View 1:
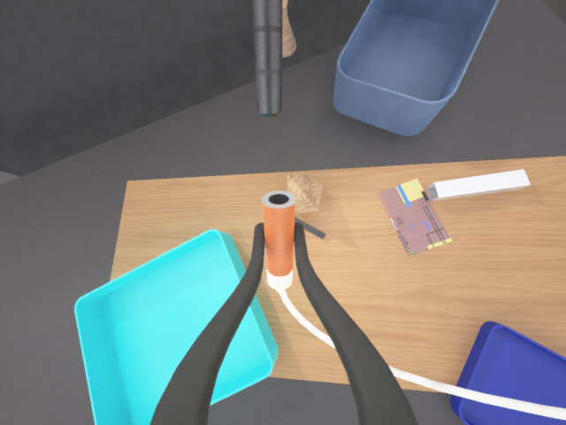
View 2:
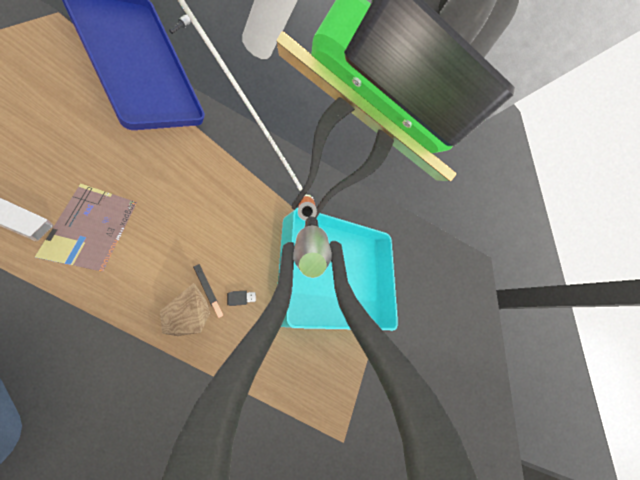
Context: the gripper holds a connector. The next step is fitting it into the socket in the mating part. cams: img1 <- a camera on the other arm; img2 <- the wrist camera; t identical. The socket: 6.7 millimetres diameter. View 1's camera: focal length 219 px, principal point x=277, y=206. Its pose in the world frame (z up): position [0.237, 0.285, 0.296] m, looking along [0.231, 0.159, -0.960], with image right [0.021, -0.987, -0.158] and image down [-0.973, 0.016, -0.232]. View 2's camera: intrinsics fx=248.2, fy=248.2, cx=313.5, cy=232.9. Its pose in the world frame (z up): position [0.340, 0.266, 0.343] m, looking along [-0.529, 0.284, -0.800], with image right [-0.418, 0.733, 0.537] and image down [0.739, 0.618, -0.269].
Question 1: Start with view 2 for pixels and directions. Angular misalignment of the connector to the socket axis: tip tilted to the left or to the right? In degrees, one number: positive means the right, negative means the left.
1
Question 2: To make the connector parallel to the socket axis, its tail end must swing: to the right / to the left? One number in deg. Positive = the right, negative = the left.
1
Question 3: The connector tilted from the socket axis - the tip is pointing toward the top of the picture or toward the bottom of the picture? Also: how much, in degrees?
1° up
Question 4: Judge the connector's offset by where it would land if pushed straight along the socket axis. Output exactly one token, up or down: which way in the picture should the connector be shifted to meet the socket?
up
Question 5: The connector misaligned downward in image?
Yes
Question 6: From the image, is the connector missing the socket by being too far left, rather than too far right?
No
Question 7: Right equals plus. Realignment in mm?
-1.9 mm
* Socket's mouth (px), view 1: x=278, y=199
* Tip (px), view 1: x=269, y=115
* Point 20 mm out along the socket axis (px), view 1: x=277, y=135
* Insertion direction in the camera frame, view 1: [0.02, 0.84, 0.54]
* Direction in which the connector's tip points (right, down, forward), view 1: [0.01, 0.85, 0.53]
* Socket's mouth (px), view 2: x=307, y=211
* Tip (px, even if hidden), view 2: x=311, y=222
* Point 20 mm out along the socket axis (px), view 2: x=307, y=218
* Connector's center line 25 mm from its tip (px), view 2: x=312, y=237
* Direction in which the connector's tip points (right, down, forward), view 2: [-0.02, -0.28, 0.96]
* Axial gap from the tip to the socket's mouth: 25.2 mm
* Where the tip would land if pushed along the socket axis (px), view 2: x=310, y=212
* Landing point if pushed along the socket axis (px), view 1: x=272, y=199
